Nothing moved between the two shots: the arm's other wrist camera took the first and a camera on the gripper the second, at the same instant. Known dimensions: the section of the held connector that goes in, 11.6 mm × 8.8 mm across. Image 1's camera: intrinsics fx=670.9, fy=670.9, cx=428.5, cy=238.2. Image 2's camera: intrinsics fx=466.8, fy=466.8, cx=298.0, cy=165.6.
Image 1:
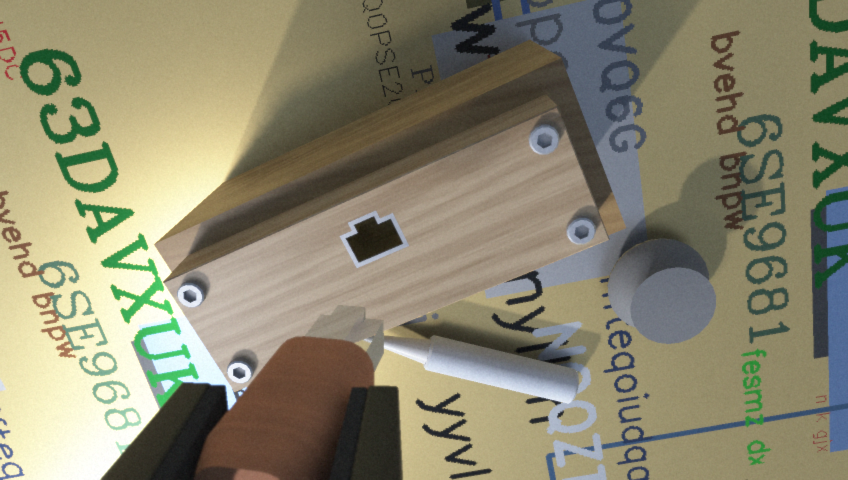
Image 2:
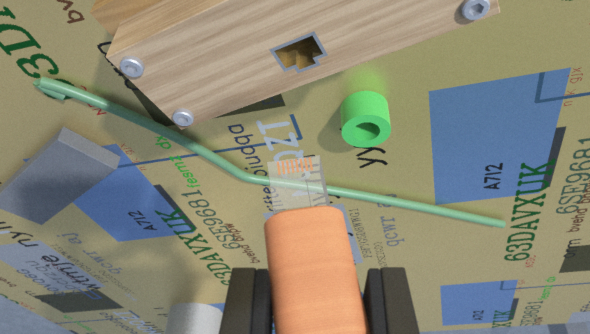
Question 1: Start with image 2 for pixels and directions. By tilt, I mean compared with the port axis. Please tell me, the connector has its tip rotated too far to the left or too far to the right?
Too far to the left.
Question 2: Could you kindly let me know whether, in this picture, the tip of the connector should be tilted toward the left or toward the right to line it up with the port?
The tip should be tilted toward the right.
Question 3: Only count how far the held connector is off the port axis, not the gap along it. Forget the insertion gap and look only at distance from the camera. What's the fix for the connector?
Move it away from the camera.
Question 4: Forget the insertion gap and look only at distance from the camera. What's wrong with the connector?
Too close to the camera.
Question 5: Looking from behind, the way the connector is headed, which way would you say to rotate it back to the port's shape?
Counterclockwise.
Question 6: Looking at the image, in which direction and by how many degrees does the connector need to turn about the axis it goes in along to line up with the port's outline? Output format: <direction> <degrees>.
counterclockwise 25
